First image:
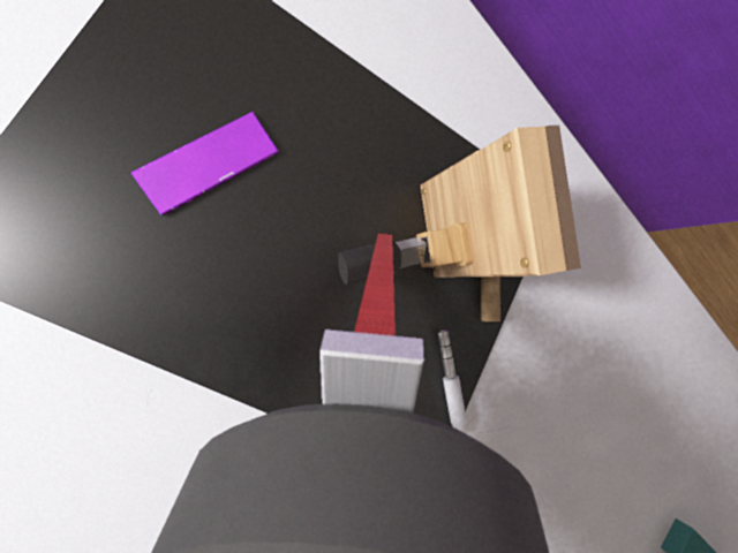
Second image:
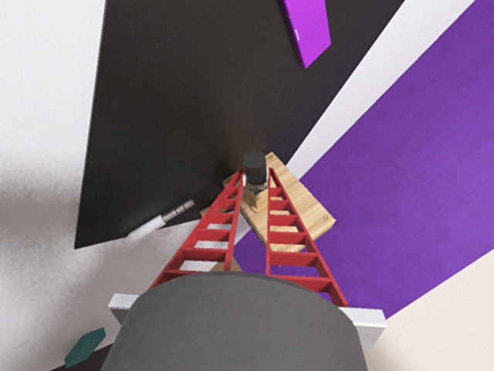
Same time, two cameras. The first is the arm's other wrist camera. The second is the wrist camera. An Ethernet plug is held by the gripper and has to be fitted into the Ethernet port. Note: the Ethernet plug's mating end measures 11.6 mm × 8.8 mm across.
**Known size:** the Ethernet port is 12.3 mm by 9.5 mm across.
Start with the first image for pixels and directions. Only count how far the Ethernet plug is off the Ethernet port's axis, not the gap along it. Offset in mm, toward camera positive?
-2 mm
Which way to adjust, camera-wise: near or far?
Near.
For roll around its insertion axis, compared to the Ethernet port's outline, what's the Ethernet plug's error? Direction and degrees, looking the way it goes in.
Clockwise 37.0°
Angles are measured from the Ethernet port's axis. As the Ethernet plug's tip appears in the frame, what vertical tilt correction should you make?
Tip tilted down
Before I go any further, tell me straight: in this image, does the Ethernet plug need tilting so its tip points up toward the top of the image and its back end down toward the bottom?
No
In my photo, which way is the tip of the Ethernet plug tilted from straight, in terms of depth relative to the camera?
Away from the camera
